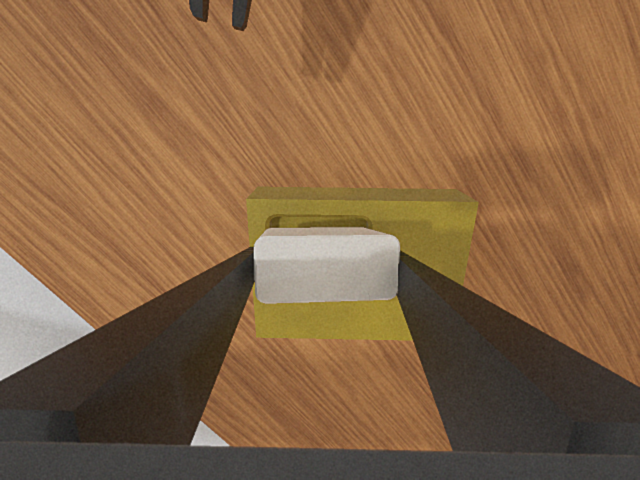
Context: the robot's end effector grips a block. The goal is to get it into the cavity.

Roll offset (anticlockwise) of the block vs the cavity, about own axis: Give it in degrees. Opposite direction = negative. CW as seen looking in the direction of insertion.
0
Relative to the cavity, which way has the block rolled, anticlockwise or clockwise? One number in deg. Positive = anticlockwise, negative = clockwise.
0
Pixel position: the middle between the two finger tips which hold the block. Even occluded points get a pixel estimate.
(323, 256)
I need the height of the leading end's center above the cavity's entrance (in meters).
0.0150 m
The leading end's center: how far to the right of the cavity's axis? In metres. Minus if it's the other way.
-0.0004
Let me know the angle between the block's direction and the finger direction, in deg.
12°
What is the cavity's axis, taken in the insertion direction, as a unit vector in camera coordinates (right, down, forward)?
[0.02, -0.36, 0.93]
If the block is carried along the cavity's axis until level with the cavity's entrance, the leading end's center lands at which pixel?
(317, 240)
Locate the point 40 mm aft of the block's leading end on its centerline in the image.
(327, 267)
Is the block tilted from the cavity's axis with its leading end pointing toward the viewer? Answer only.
No
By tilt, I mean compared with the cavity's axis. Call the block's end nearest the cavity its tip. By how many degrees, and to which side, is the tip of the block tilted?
6° to the left
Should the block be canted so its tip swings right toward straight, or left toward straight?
Right
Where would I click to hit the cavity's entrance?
(318, 240)
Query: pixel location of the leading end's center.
(317, 251)
